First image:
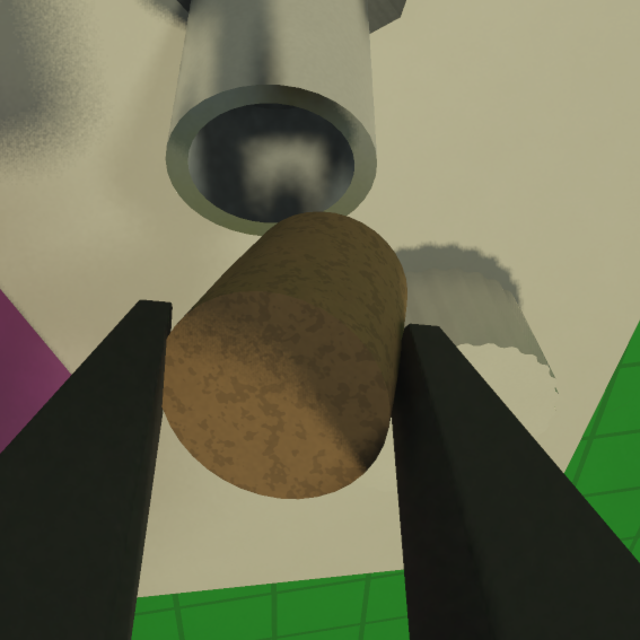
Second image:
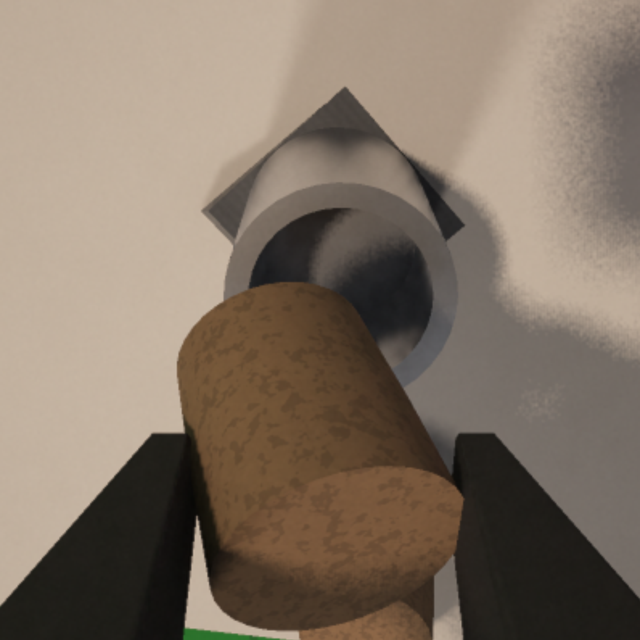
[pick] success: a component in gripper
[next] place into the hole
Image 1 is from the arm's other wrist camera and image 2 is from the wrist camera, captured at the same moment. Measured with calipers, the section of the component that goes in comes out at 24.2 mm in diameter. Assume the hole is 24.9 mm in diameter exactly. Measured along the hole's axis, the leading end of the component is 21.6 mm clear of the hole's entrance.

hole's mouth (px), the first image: (271, 167)
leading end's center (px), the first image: (325, 288)
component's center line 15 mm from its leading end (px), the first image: (298, 342)
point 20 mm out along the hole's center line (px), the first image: (265, 271)
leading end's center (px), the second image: (272, 356)
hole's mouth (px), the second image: (340, 298)
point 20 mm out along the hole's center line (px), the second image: (343, 353)
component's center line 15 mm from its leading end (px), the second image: (306, 455)
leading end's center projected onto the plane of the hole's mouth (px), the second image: (279, 296)
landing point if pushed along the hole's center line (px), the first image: (325, 174)

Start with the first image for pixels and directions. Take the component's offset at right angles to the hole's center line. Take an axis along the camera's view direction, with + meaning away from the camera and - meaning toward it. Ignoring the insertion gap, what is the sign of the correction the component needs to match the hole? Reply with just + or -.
-

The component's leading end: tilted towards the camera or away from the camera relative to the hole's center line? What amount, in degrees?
25° away
